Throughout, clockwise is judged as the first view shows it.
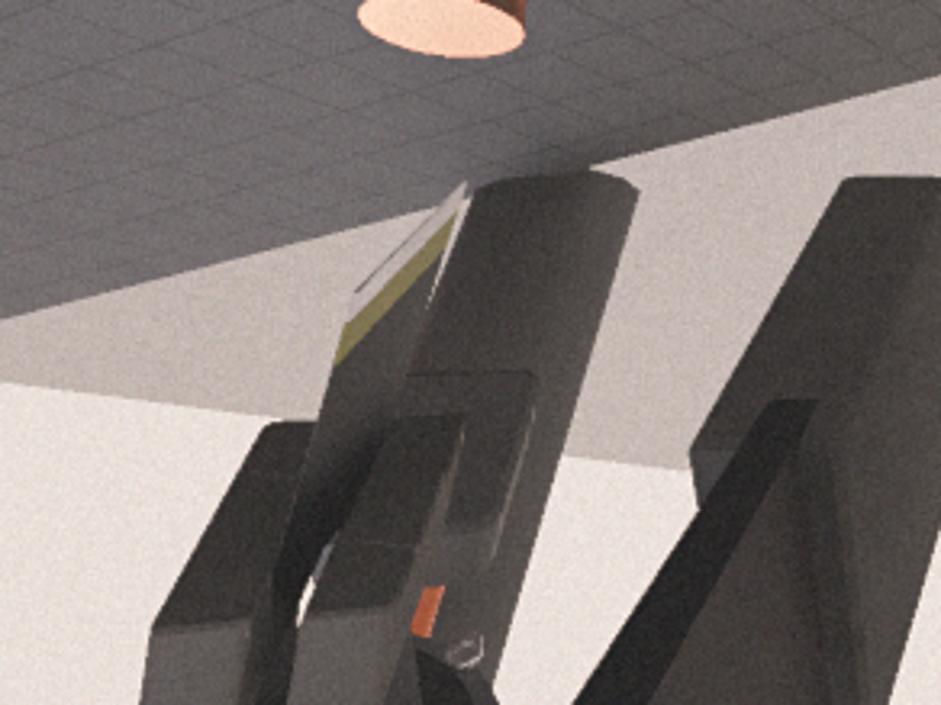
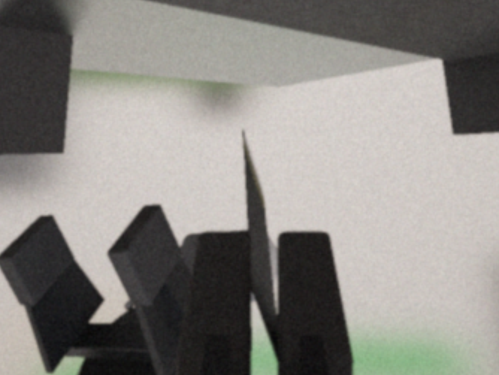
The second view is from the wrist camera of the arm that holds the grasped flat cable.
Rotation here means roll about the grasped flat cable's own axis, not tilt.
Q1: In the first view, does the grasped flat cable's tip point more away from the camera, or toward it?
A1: Toward

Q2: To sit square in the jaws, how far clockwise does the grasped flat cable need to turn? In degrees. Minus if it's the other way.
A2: -15.7

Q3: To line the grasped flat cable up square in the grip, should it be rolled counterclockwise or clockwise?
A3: Counterclockwise
